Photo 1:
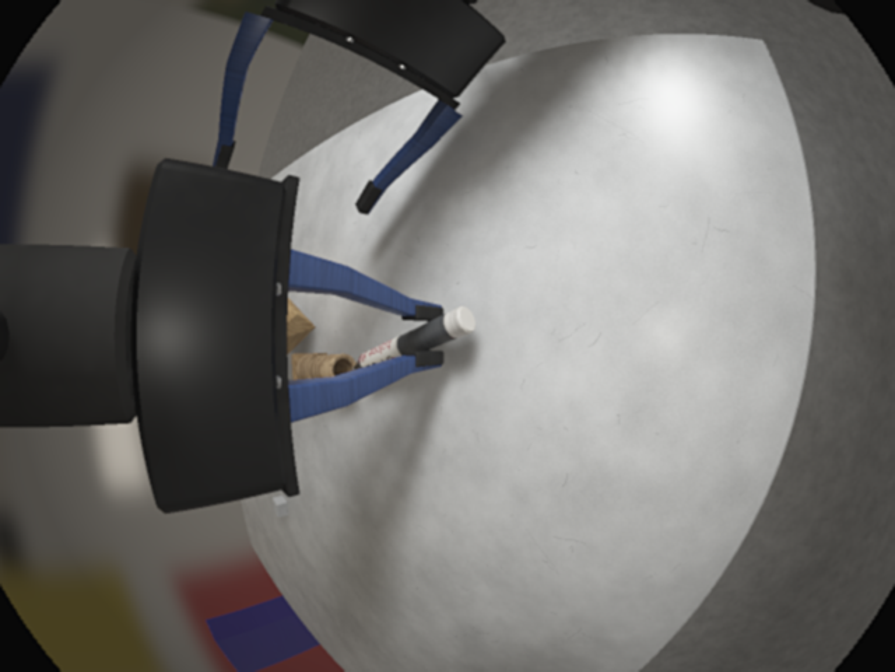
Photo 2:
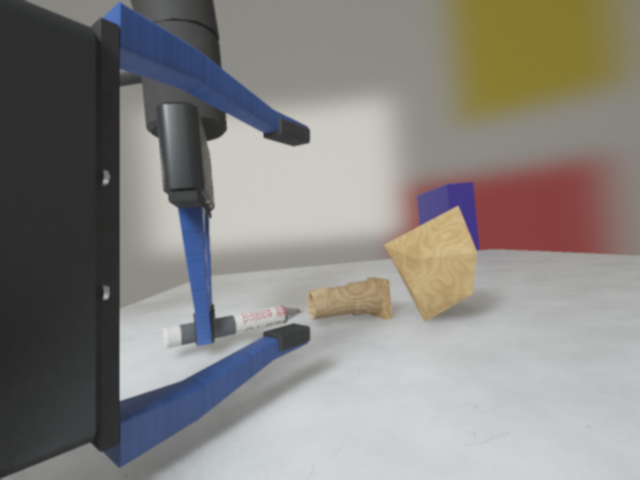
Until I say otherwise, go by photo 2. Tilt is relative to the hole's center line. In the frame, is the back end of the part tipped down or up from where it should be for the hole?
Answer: down

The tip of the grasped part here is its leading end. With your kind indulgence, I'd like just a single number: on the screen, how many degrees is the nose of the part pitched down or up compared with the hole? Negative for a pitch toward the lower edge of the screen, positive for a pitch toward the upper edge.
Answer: +2°

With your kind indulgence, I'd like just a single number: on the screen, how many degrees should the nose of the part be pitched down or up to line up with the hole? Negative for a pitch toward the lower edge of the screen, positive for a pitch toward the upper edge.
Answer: -2°

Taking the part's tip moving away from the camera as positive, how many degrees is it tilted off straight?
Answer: 13°

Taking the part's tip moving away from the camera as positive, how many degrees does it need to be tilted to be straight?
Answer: -13°

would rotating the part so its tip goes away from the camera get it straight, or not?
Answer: no

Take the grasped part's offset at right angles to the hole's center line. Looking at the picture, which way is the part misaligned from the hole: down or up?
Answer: Down
